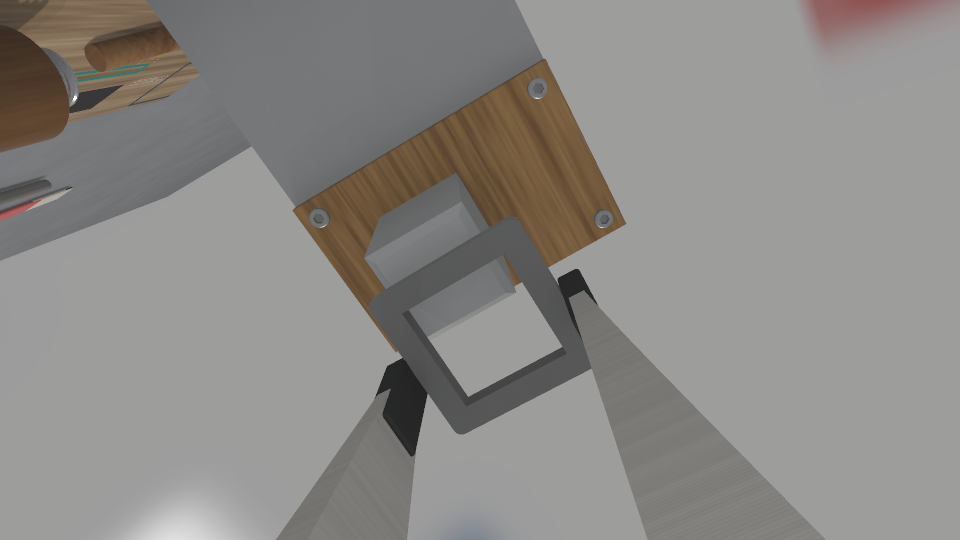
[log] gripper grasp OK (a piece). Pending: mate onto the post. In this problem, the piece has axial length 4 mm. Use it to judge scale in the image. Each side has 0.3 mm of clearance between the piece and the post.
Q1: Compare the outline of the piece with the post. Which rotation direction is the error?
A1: Counterclockwise
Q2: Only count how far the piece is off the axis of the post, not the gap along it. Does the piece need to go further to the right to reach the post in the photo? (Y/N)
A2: N
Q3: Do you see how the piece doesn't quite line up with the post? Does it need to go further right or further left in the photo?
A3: It needs to go further left.
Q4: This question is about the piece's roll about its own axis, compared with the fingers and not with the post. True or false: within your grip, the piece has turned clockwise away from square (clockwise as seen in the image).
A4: False
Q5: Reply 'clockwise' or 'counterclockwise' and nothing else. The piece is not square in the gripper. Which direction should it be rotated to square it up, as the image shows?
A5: clockwise
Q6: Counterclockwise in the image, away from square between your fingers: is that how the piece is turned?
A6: Yes
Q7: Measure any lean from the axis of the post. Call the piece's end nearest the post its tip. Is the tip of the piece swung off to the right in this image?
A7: Yes.
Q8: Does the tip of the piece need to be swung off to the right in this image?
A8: No.
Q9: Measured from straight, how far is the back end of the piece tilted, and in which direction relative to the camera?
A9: 4.6°, toward the camera
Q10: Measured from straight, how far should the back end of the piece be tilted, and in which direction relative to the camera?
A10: 4.6°, away from the camera
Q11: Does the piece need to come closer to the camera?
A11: Yes.
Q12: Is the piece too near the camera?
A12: No
